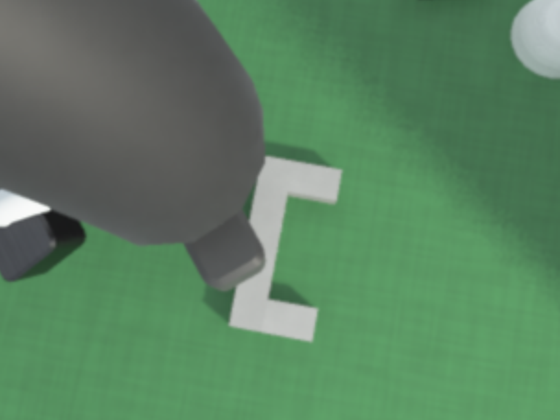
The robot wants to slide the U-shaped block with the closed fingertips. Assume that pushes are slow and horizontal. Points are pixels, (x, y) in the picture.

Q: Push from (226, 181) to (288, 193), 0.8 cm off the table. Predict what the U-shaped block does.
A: It slides, and turns clockwise by about 20° (seen from above).
